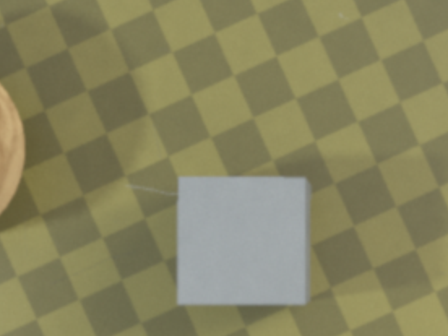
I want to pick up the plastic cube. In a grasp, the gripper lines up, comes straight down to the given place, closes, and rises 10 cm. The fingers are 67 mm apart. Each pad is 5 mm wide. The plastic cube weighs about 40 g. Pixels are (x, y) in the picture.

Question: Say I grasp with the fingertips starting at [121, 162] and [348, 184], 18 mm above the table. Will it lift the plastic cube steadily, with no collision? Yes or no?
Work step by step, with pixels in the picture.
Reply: Way in: clear.
The fingers overlap it by 18 mm from their tips.
They meet a corner or a slope.
That's too steep for friction to hold.
Answer: No
